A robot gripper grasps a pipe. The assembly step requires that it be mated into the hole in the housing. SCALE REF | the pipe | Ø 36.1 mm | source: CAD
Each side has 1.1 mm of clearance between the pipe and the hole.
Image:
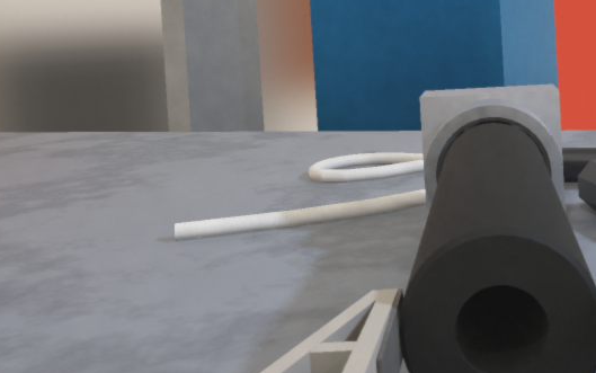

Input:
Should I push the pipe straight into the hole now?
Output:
Yes. It's lined up and straight, so push it straight in.
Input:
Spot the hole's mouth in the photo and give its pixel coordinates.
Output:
(493, 174)
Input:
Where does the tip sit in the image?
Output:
(493, 173)
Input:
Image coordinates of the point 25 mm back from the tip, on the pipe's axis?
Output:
(494, 189)
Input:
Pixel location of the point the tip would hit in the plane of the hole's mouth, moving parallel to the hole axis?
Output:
(493, 173)
